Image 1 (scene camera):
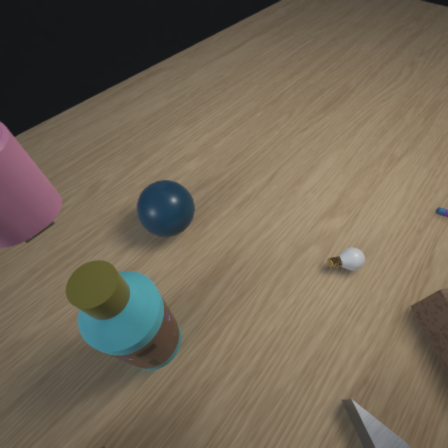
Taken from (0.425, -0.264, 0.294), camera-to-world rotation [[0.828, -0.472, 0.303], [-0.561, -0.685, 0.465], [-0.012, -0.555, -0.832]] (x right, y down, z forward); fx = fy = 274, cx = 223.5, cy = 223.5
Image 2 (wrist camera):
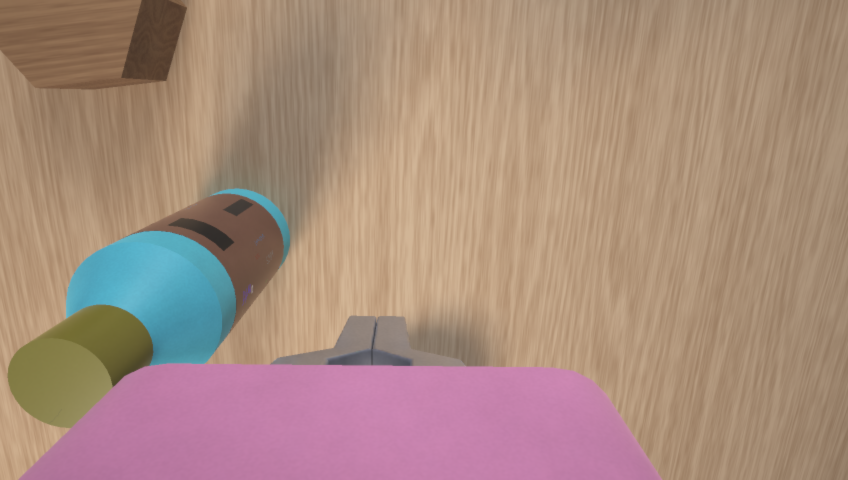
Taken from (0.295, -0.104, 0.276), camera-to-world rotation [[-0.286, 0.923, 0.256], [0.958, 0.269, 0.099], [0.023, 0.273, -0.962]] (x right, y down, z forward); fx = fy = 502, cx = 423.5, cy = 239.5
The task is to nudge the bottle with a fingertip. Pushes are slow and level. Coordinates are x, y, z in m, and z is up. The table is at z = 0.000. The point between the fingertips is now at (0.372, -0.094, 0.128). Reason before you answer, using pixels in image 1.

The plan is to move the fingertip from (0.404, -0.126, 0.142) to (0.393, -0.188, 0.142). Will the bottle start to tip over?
Center of mass: (136, 323)
Path: (86, 222) to (102, 309)
The push is 0.142 m up, and the edge of the base is 0.028 m past the center of mass.
Tipping takes table friction over about 0.2, and most tables have more.
Answer: Yes
